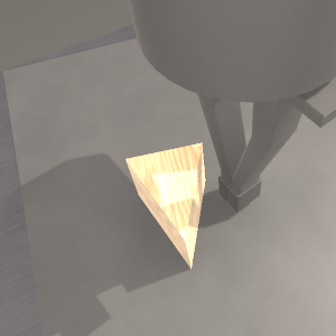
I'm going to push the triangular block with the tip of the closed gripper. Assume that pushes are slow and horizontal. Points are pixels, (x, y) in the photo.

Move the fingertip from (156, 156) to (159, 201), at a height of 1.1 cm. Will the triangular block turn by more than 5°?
Yes
